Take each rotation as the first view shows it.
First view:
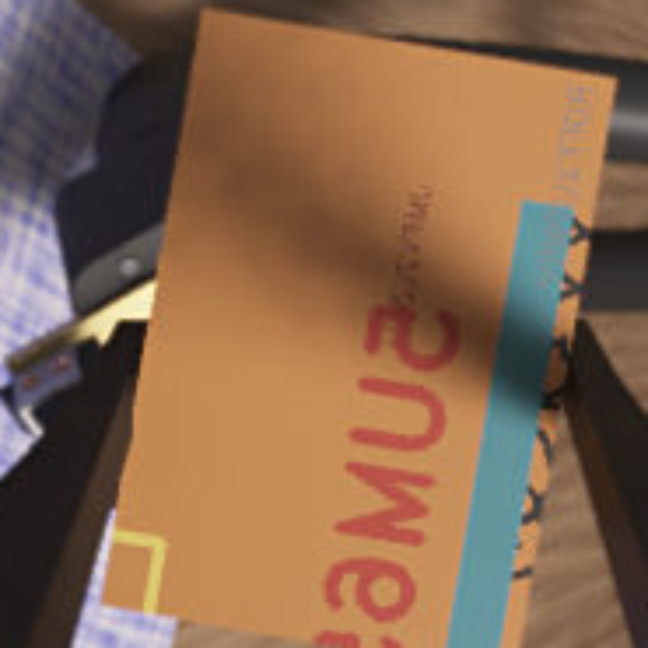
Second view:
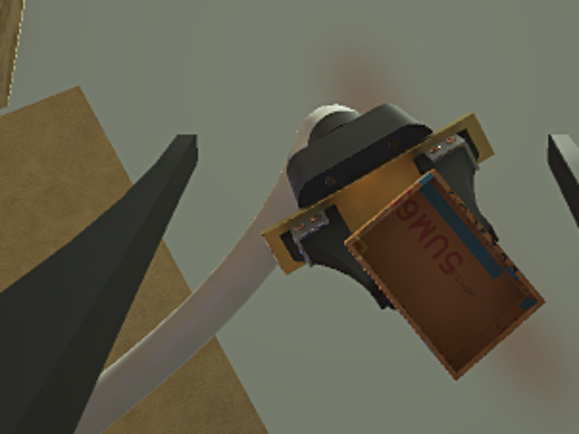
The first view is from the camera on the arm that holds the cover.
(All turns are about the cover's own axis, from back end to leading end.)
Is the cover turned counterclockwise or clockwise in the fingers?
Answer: clockwise

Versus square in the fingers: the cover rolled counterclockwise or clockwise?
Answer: clockwise
